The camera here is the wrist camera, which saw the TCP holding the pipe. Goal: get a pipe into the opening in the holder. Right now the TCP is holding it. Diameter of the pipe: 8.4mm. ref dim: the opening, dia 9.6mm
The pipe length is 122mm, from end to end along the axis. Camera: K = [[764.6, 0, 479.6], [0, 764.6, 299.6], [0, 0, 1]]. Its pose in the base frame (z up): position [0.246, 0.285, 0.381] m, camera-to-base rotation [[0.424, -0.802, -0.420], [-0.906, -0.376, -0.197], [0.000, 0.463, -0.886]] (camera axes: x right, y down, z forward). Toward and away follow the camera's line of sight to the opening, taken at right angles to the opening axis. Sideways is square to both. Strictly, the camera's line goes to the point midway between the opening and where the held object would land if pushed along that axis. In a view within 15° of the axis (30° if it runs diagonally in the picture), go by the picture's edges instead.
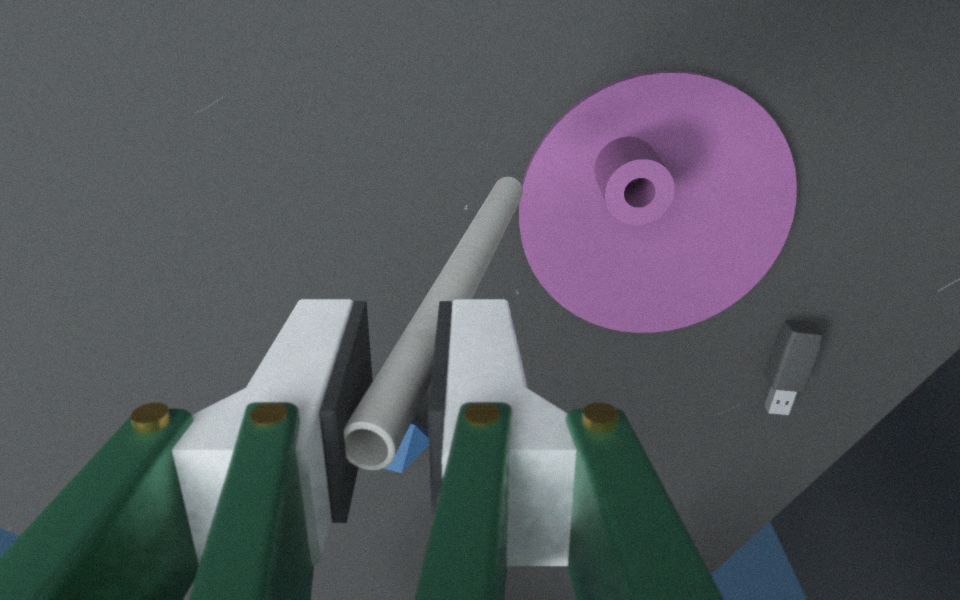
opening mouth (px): [639, 192]
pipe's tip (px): [508, 191]
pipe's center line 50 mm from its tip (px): [471, 257]
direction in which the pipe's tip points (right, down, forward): [0.20, -0.43, 0.88]
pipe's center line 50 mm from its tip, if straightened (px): [515, 265]
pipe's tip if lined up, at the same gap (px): [649, 210]
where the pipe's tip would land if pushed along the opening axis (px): [506, 174]

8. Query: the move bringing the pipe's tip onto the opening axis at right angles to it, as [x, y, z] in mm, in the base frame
[11.9, -39.5, 0.0]

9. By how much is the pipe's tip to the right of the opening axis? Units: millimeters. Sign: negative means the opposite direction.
-36.1

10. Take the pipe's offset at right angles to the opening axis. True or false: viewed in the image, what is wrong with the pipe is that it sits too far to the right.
False

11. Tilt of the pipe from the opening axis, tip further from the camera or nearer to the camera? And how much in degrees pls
further, 6°

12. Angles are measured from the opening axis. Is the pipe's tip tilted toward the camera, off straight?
No.

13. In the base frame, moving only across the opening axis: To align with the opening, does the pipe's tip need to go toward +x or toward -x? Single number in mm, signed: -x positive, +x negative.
-11.9

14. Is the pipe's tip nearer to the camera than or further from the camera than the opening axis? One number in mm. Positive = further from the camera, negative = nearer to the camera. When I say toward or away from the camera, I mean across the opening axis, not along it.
-19.9

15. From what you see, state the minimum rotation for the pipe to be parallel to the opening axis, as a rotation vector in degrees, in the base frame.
[11, 3, 0]

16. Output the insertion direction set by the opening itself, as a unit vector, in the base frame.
[0.00, 0.00, -1.00]
